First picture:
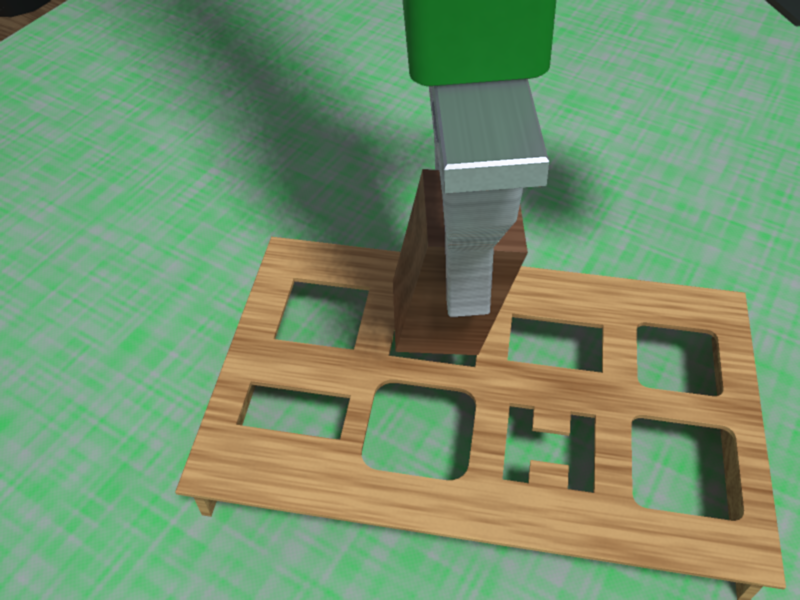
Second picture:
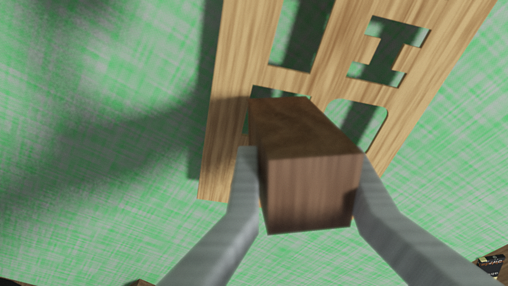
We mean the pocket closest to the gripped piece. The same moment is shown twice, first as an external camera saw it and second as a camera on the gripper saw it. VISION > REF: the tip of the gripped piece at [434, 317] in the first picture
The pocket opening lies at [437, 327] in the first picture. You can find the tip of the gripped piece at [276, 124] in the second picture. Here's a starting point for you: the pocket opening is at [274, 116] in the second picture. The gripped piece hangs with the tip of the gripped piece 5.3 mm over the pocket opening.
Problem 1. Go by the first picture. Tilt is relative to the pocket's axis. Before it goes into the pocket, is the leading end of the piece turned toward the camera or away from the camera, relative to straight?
away

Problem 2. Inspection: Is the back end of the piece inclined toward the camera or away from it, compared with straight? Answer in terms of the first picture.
The back end is inclined 5.4° toward the camera.

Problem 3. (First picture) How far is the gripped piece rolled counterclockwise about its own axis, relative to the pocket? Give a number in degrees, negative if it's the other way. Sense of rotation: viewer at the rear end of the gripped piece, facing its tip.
12.3

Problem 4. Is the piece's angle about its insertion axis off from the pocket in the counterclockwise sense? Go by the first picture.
Yes.

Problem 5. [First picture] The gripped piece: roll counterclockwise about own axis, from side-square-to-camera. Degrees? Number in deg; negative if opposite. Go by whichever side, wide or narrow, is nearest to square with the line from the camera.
20.4

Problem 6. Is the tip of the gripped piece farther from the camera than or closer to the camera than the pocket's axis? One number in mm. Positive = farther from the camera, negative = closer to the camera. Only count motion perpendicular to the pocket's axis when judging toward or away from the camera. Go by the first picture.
0

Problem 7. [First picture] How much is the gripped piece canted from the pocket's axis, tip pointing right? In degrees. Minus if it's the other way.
-9.8

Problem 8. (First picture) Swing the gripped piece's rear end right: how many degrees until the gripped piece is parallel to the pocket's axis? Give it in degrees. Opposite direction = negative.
-9.8

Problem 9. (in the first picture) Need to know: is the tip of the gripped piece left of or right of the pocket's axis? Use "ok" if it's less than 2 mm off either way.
ok

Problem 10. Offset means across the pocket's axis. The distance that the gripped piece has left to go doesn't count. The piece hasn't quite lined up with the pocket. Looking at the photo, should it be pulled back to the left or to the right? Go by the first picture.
It should be pulled back to the right.
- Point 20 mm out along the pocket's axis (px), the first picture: [439, 286]
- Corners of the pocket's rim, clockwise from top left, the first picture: [402, 289], [484, 299], [475, 367], [388, 355]
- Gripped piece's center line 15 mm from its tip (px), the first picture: [444, 291]
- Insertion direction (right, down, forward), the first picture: [0.01, 0.64, 0.77]
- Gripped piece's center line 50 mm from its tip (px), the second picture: [309, 189]
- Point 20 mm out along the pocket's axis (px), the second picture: [278, 141]
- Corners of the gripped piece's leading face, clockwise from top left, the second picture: [247, 98], [305, 95], [301, 147], [248, 151]
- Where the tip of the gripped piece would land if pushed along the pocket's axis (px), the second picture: [275, 118]
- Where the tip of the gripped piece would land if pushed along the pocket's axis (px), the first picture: [434, 328]

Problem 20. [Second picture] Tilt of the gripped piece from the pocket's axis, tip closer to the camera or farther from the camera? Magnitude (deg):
Farther, 8.0°

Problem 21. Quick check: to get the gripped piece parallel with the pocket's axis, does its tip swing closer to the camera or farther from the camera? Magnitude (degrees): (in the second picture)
Closer, 8.0°
